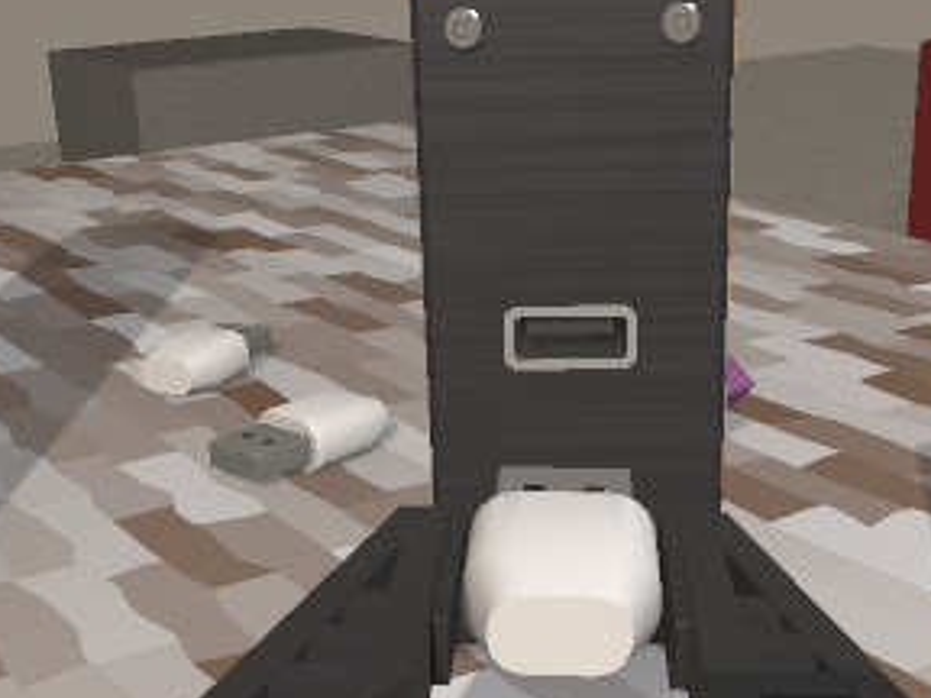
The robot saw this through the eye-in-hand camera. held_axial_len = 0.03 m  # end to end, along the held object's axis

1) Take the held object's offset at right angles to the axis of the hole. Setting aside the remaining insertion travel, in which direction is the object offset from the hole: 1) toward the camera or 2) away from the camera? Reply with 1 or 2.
2
